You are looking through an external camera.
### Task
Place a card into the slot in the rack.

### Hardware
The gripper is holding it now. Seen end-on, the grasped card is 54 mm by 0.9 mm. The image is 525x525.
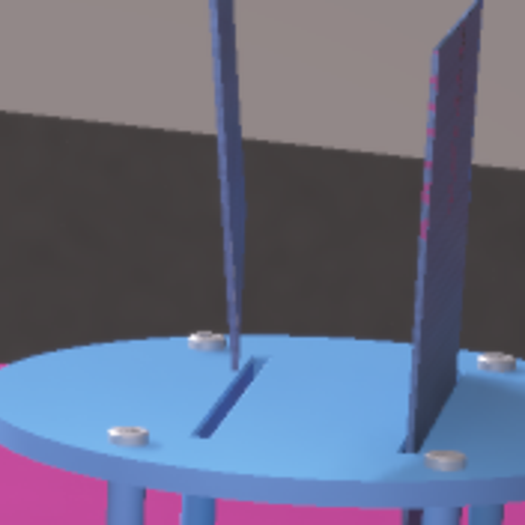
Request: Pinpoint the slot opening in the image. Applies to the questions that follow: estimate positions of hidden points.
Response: (232, 395)

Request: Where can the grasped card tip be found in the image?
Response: (239, 288)

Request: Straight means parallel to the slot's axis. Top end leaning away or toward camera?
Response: toward

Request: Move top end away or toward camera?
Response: away

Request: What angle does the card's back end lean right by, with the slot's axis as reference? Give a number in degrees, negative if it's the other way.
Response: -6

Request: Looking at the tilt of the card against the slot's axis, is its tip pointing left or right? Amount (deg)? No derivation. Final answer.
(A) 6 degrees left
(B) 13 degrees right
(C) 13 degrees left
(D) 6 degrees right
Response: D

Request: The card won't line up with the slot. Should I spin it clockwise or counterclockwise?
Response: Spin it 8° clockwise.

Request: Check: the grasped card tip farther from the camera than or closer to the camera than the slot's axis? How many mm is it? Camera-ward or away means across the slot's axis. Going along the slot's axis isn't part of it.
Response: 13.3 mm closer

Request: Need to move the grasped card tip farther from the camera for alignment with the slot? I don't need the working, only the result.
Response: Yes

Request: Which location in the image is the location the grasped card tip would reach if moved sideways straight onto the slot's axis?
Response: (239, 270)

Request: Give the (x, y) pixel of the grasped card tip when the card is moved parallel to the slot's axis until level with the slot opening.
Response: (232, 416)

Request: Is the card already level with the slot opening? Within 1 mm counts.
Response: No

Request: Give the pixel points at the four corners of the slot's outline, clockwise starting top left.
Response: (254, 356), (268, 357), (208, 437), (193, 435)

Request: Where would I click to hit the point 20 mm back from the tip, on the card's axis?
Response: (230, 145)
